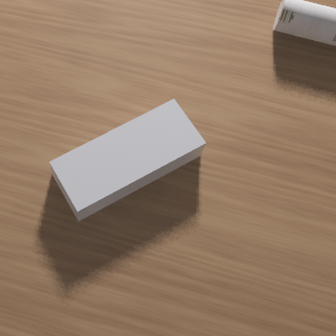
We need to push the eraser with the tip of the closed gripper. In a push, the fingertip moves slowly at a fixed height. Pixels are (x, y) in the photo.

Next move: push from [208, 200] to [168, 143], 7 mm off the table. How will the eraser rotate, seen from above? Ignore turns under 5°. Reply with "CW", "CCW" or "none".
CCW
